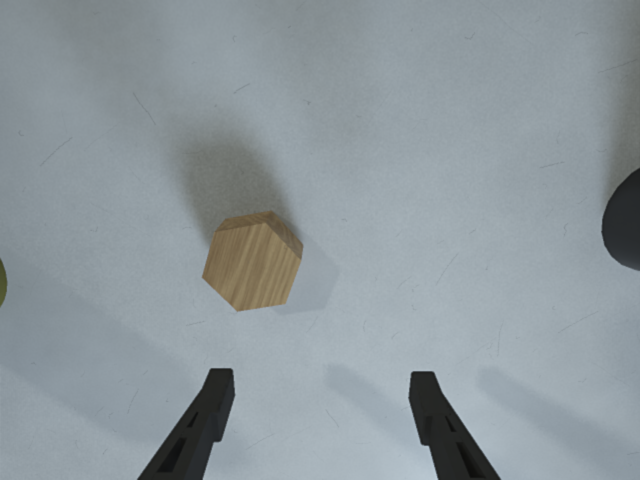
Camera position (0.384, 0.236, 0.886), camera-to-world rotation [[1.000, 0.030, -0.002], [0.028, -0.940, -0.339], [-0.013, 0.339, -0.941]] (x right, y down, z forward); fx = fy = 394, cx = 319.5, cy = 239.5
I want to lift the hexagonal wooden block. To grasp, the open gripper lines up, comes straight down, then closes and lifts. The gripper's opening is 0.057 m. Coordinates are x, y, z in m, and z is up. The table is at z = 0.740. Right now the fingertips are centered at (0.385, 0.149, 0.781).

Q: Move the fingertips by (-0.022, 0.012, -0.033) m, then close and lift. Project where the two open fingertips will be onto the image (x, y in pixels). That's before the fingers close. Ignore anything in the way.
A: (195, 298) and (339, 300)

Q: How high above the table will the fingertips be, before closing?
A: 0.008 m

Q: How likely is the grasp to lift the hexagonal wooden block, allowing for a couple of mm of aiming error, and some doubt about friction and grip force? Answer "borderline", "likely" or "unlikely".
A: borderline

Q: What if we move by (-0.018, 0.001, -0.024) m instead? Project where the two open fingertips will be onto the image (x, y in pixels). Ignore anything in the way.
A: (201, 334) and (350, 336)
